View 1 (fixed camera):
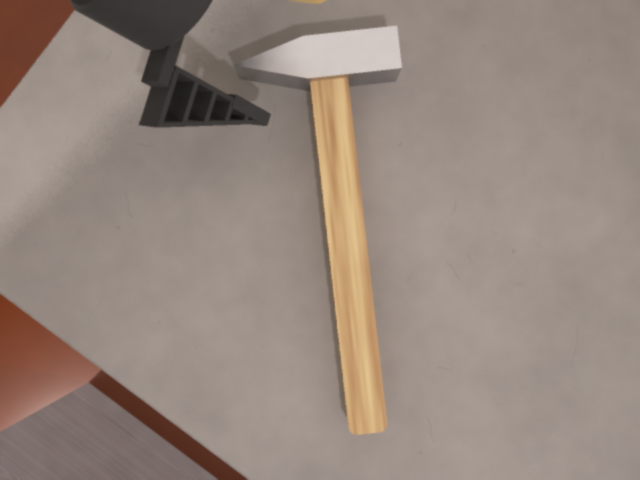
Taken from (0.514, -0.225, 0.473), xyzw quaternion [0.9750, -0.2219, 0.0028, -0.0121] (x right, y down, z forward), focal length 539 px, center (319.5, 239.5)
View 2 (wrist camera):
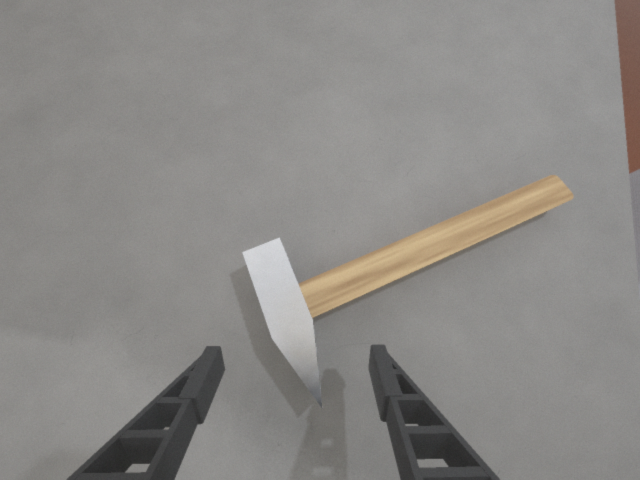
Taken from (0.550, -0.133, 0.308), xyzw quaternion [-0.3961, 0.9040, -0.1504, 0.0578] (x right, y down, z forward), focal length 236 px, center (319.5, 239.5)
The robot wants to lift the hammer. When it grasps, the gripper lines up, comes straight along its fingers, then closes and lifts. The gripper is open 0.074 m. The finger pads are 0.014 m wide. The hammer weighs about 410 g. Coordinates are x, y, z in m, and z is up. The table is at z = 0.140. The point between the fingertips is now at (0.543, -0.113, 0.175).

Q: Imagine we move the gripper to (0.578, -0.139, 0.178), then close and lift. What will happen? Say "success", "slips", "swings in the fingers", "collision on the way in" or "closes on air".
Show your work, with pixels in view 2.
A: Open fingertips: (223, 271) and (356, 271)
Their height above the table: 0.038 m
Way in: clear.
Between the pads: nothing. They close 0.012 m short of it.
Answer: closes on air

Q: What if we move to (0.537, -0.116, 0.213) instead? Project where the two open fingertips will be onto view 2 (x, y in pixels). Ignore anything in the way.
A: (199, 382) and (409, 380)

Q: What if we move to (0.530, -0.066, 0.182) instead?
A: (143, 471) and (319, 468)

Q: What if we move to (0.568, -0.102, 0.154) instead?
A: (196, 333) and (319, 332)

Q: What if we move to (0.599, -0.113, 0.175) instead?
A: (165, 278) and (298, 277)

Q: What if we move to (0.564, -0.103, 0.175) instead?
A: (182, 341) and (326, 340)

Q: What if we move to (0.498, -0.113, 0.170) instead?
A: (283, 433) and (435, 430)

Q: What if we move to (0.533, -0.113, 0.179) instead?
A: (232, 375) and (385, 374)
